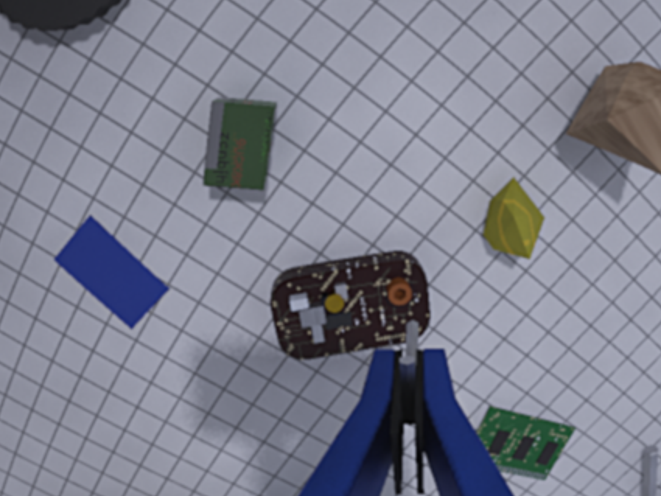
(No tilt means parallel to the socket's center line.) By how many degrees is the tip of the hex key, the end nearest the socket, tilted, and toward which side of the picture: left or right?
11° to the right
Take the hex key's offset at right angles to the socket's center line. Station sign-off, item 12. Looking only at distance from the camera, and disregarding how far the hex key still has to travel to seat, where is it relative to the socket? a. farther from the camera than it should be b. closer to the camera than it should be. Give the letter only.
b
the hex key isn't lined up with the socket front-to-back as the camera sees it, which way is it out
forward, toward the camera
